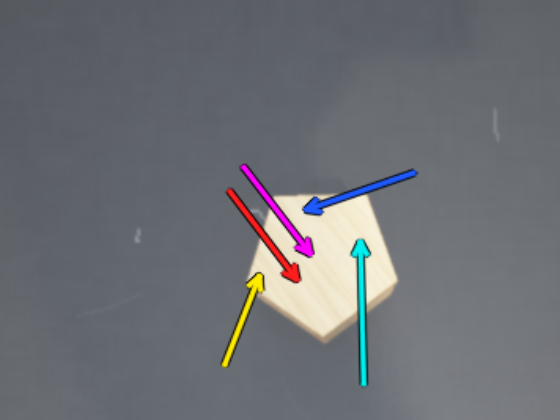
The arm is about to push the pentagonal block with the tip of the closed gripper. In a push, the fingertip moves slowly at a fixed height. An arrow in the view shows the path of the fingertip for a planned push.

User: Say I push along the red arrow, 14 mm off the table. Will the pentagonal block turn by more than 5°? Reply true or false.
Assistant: true
